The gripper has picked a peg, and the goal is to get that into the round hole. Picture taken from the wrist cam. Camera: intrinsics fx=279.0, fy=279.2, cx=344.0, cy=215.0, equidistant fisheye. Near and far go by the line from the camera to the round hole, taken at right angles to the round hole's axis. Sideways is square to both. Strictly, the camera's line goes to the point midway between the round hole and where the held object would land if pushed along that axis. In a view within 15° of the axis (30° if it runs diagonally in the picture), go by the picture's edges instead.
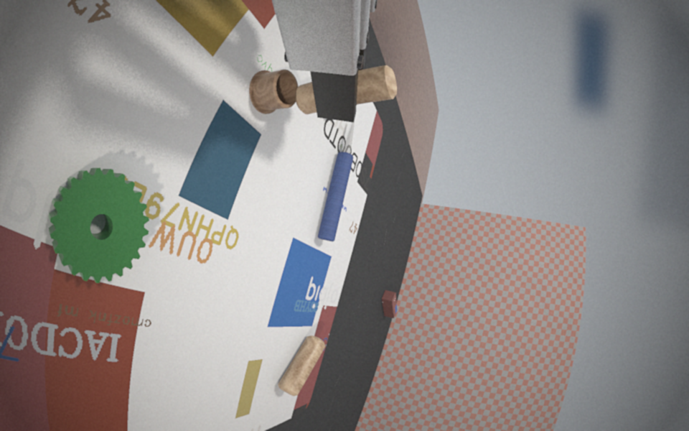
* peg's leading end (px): [301, 100]
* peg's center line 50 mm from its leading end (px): [390, 81]
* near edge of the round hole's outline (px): [276, 89]
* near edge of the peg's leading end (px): [295, 101]
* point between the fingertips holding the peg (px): [341, 97]
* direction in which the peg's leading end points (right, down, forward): [-0.92, 0.03, 0.40]
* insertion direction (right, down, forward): [-0.89, -0.14, 0.44]
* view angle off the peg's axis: 61°
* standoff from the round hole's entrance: 1 mm
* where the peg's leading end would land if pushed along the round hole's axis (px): [299, 100]
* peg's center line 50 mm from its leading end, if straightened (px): [388, 94]
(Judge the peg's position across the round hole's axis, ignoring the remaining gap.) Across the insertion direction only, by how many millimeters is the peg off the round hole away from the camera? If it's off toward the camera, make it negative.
+10 mm
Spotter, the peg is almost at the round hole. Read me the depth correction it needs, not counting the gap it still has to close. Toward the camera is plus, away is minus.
+10 mm
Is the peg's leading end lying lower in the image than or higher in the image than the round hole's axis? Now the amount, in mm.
lower, 8 mm
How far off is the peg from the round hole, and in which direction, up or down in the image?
8 mm down
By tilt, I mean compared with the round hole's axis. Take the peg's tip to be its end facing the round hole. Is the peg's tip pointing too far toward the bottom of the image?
Yes
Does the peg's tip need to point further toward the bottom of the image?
No
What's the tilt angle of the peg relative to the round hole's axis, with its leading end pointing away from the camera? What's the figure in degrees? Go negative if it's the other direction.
-7
